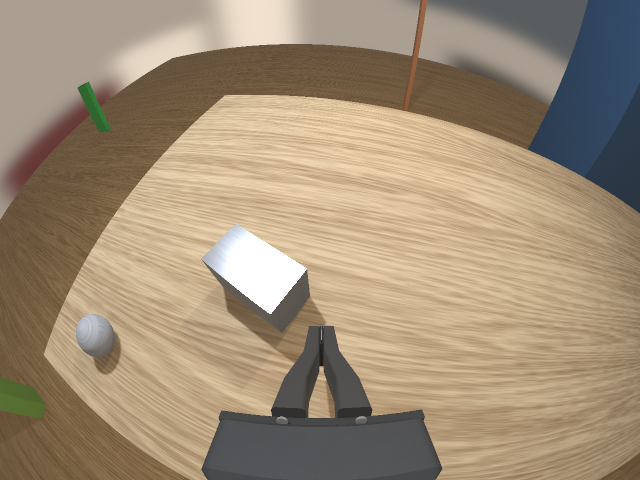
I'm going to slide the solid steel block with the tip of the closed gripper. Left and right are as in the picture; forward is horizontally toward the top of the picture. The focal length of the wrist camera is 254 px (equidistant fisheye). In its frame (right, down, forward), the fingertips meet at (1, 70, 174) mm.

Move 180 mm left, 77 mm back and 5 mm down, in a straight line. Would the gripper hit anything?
No

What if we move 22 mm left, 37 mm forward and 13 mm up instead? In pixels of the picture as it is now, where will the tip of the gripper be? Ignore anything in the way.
(290, 283)

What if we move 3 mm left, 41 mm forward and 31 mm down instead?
(317, 299)
